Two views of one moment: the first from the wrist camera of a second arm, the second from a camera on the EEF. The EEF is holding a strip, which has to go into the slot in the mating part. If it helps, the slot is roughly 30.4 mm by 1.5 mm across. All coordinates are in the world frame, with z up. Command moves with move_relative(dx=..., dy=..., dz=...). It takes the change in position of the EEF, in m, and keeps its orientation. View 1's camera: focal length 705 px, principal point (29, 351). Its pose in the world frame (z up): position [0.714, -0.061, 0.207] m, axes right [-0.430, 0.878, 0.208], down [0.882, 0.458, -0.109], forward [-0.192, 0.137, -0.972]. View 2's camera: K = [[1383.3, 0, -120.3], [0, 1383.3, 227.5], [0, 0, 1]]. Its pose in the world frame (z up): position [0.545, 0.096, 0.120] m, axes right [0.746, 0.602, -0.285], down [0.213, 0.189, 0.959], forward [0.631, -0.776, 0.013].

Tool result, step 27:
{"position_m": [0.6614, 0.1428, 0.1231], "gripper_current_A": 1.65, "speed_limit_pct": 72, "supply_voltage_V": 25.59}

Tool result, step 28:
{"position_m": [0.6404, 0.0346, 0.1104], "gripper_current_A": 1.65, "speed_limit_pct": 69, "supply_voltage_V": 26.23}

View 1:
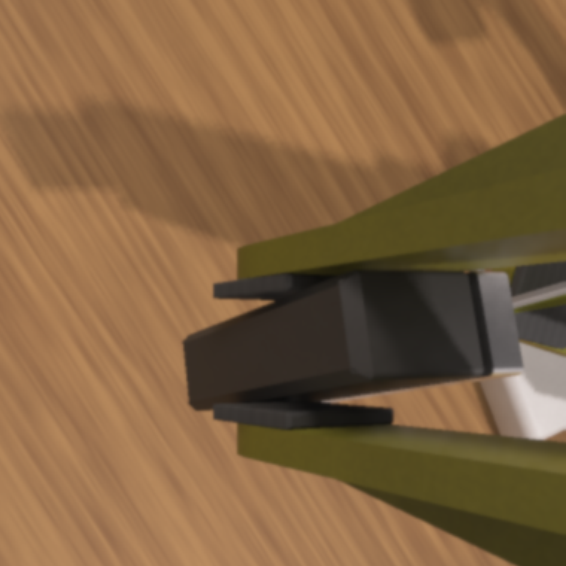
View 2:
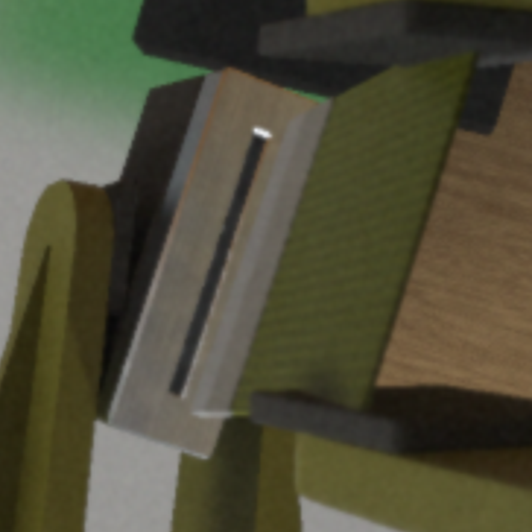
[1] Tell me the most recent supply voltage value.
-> 26.23 V
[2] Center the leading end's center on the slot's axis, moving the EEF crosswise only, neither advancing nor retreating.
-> move_relative(dx=0.0062, dy=0.0033, dz=-0.0016)
